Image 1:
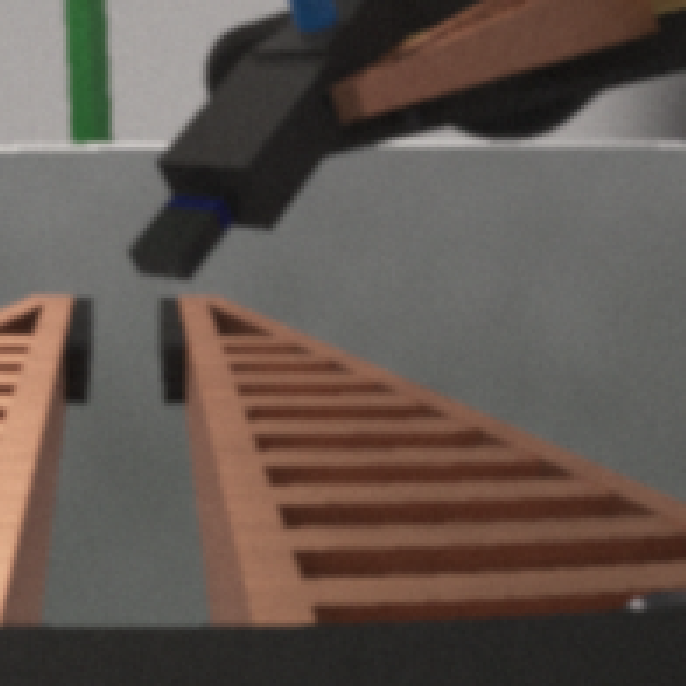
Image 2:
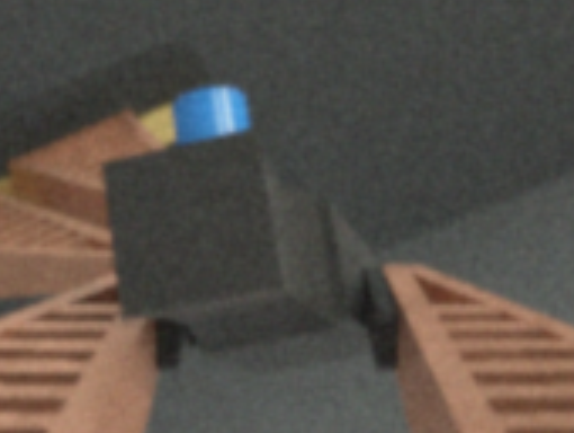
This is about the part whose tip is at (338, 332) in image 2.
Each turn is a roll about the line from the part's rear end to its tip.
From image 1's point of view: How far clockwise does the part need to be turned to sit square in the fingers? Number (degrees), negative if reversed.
-9
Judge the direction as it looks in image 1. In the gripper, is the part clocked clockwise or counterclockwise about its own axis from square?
clockwise
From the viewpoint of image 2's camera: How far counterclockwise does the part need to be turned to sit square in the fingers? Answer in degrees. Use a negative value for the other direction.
-9
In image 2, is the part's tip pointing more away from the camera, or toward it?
away
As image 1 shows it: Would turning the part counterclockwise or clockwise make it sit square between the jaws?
counterclockwise
